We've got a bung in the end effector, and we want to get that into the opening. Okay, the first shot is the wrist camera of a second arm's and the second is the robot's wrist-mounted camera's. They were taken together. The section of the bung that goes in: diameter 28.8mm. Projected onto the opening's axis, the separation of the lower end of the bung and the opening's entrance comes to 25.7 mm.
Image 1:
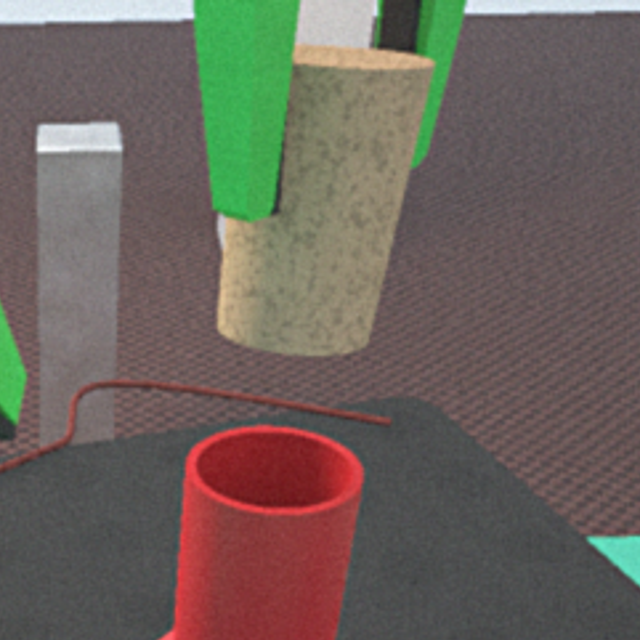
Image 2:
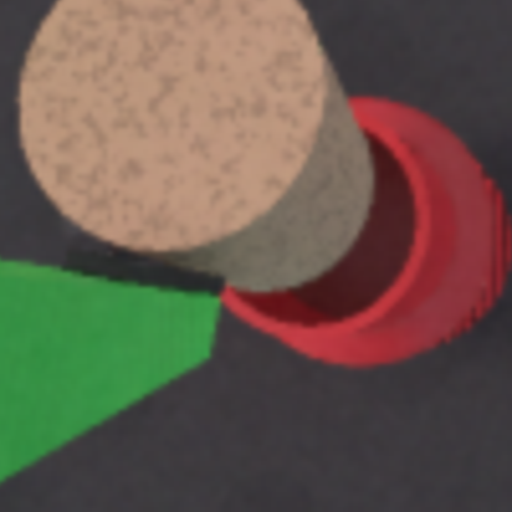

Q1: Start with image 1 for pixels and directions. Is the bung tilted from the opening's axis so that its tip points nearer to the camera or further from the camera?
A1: nearer
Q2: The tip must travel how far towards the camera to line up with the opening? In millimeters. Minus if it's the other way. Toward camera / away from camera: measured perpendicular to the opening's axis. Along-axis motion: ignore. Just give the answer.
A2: 3.8
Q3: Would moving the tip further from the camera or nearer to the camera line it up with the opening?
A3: nearer
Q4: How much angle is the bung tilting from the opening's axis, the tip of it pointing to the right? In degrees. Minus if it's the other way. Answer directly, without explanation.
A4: -2
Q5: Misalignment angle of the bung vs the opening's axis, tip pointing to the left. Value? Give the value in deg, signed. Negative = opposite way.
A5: 2
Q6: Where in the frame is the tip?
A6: (292, 331)
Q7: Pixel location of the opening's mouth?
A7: (274, 468)
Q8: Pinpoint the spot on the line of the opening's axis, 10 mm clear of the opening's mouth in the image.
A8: (279, 420)
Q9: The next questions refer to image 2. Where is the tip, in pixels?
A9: (264, 182)
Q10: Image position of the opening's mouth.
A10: (309, 219)
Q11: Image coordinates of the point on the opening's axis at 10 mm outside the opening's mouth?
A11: (297, 216)
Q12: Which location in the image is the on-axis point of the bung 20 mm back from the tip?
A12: (226, 147)
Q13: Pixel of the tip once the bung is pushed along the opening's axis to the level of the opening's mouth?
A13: (299, 193)
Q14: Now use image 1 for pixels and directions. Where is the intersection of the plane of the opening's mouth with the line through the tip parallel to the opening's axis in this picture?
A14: (276, 458)
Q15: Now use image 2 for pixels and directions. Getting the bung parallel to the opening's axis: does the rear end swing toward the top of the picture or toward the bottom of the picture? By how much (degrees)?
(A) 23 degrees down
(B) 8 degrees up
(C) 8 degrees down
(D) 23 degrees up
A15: C
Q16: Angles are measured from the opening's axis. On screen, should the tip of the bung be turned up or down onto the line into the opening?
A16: up
